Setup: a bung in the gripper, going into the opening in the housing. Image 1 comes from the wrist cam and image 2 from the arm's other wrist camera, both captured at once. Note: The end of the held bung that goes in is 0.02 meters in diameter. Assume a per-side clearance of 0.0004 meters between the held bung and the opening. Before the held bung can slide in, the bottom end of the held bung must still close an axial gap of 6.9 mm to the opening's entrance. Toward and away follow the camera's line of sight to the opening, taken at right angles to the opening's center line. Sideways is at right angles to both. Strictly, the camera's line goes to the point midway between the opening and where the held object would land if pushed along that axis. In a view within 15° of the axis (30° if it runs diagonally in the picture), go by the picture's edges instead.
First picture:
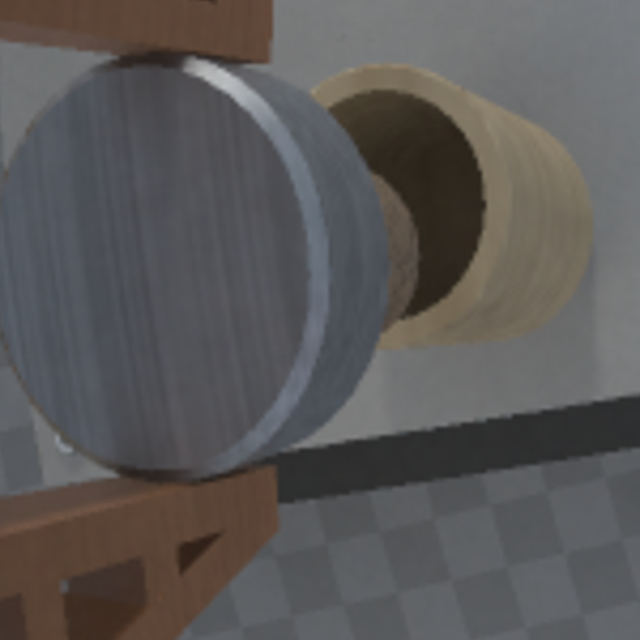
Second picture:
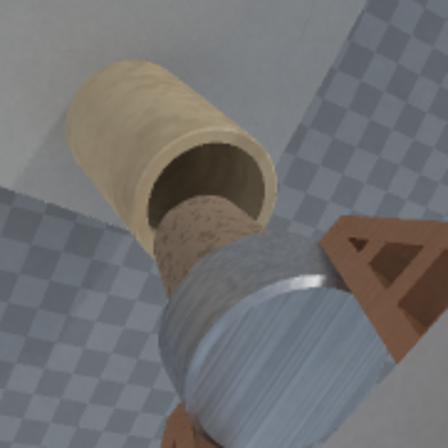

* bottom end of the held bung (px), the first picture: (339, 255)
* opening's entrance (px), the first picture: (380, 205)
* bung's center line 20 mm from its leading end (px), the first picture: (242, 262)
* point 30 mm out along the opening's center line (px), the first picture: (254, 179)
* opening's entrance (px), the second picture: (207, 202)
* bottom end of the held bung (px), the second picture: (200, 240)
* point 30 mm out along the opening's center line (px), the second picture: (294, 293)
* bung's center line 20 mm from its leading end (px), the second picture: (247, 308)
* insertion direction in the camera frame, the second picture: [-0.27, -0.55, 0.79]
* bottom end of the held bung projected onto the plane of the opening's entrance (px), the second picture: (184, 221)
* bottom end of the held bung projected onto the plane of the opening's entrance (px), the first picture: (364, 258)
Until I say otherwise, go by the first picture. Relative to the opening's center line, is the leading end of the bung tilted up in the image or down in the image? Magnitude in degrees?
4° up
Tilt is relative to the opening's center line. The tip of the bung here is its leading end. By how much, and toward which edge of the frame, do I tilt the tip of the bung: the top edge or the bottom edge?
4° toward the bottom edge
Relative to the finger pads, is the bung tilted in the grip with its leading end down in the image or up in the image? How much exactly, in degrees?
0°
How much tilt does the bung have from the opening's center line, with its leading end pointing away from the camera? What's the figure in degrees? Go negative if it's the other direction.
-2
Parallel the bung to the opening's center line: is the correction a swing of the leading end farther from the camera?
yes
